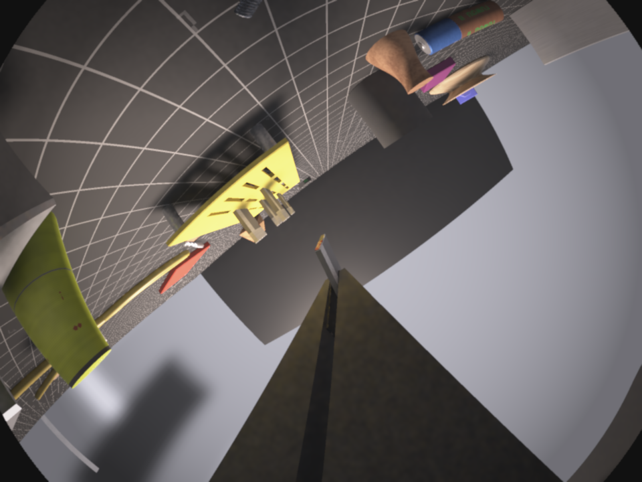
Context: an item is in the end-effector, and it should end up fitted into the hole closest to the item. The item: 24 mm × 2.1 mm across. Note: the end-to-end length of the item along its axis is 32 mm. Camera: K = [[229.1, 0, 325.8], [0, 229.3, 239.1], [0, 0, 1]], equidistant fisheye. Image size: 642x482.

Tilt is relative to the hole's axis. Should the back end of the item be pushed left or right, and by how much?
Right, 12°
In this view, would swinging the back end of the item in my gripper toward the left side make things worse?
Yes
